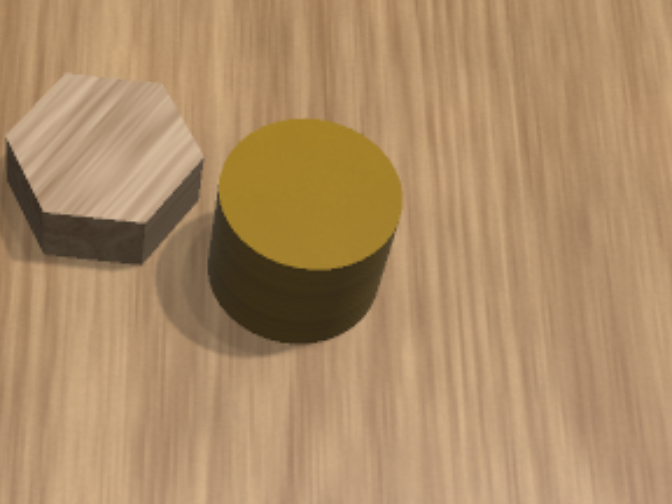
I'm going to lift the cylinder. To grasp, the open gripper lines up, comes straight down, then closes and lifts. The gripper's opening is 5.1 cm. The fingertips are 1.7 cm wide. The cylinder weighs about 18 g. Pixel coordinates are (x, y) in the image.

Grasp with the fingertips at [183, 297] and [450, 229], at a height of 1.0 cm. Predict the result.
It's held firmly, and lifts cleanly.
